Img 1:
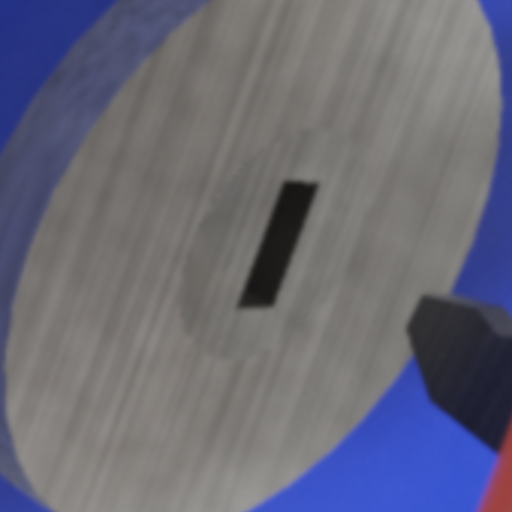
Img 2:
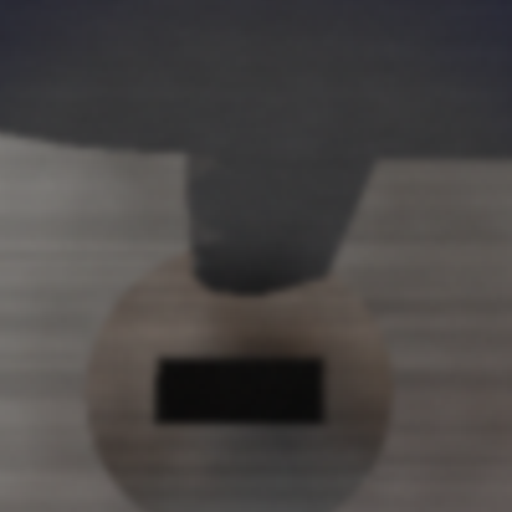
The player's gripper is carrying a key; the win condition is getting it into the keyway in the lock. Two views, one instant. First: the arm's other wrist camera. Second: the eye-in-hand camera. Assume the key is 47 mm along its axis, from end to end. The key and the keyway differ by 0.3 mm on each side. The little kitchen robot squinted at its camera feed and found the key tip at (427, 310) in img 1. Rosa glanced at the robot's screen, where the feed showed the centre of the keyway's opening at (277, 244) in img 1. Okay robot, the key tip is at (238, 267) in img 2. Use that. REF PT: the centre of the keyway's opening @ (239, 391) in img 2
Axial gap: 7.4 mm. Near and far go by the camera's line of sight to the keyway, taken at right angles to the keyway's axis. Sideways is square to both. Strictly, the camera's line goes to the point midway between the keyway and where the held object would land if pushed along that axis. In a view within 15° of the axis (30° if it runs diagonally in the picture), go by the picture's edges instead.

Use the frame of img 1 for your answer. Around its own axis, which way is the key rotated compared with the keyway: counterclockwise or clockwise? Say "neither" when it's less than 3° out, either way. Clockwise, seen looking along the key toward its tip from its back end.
neither

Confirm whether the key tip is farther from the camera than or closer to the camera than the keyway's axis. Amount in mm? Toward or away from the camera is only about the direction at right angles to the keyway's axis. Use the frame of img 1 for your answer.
2.9 mm farther

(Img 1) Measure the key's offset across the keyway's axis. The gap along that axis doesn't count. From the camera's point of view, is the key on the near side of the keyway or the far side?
The far side.

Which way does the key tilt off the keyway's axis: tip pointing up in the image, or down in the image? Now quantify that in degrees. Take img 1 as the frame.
6° up
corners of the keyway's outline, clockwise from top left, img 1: (282, 180), (320, 181), (272, 307), (234, 309)
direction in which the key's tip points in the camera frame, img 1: [-0.76, -0.48, 0.44]
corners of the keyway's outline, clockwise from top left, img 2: (155, 357), (324, 357), (324, 425), (154, 425)
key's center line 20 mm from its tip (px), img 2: (291, 113)
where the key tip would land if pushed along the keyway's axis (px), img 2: (242, 316)
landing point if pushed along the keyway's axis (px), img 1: (318, 245)
